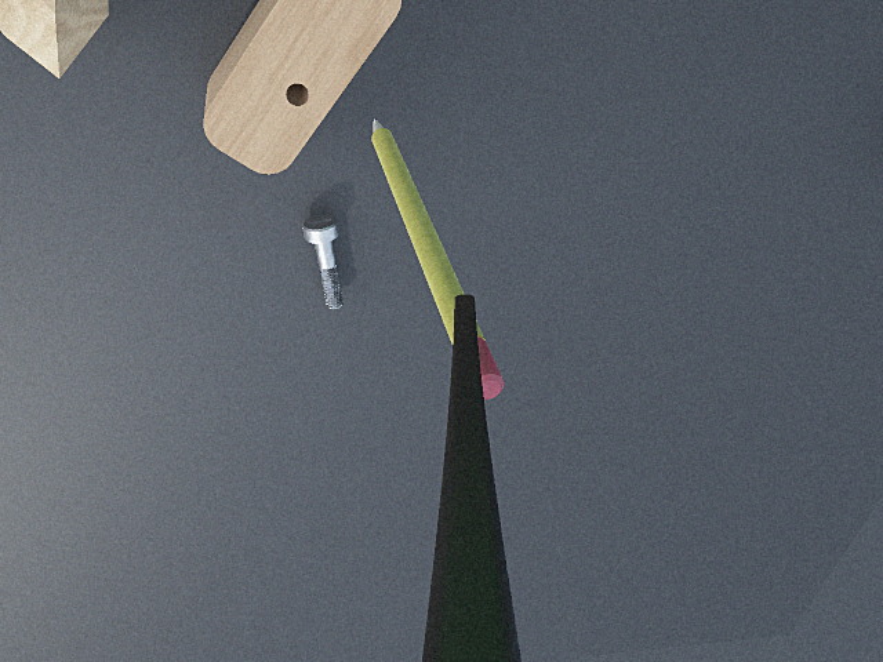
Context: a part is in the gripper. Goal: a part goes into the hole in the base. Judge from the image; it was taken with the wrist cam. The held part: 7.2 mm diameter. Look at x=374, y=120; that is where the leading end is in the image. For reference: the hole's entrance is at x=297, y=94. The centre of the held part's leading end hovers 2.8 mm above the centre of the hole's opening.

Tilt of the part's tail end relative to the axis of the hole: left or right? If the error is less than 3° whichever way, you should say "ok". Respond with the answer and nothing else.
ok
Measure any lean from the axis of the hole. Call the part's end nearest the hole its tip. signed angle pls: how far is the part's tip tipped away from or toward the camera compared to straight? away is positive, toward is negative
-2.4°
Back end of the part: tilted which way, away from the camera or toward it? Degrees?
Away from the camera, 2.4°
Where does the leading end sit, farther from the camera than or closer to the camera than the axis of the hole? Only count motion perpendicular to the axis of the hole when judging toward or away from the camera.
Farther
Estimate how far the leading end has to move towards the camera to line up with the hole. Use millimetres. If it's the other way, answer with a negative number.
15.2
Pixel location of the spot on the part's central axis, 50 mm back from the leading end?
x=400, y=181
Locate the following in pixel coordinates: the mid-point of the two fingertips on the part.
x=465, y=320
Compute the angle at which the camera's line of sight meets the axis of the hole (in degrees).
17.9°
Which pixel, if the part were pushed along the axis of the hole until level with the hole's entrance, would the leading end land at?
x=373, y=117
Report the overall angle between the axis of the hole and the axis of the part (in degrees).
2.4°
